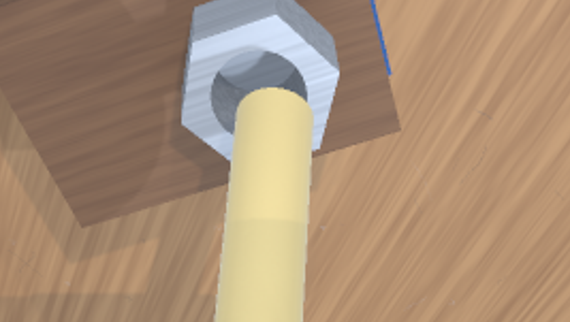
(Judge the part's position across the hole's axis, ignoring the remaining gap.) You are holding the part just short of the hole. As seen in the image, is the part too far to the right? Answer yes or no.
Yes
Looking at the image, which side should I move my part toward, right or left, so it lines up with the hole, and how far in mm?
Left, 2.5 mm
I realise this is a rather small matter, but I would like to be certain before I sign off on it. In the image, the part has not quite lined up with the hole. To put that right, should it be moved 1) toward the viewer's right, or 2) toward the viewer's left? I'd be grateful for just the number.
2
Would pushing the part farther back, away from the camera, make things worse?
No
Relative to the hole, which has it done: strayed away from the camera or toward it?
toward
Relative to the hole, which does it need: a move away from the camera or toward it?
away
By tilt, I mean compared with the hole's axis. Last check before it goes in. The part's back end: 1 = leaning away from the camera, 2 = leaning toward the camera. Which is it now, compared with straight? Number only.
1
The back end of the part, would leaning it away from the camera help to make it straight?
No
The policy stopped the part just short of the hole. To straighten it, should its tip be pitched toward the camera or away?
Its tip should be pitched away from the camera.
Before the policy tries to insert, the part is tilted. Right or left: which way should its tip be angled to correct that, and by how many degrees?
Left, 7 degrees
